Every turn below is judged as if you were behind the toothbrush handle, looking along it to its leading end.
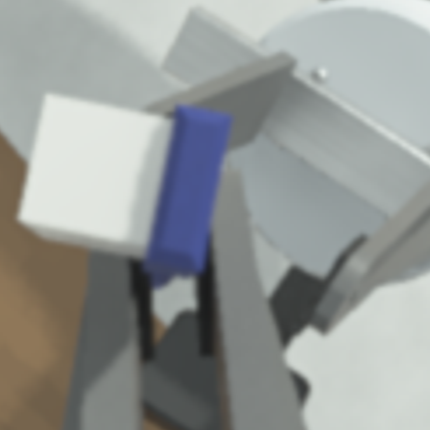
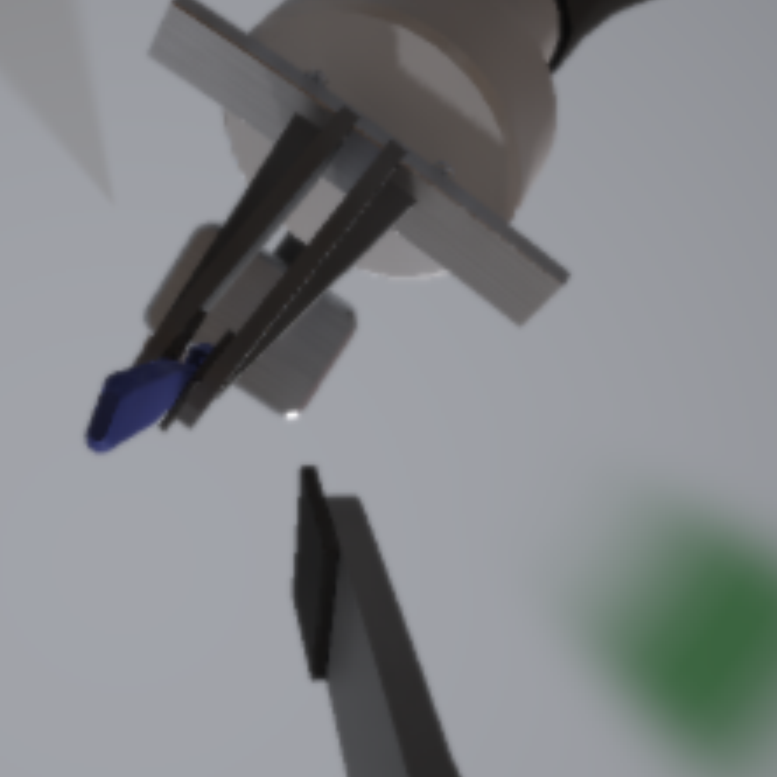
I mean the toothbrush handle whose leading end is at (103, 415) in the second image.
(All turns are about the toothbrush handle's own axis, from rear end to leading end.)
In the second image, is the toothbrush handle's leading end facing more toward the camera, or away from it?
toward
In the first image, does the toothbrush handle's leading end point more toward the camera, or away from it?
away
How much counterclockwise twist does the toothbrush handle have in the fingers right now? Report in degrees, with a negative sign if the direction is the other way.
-15
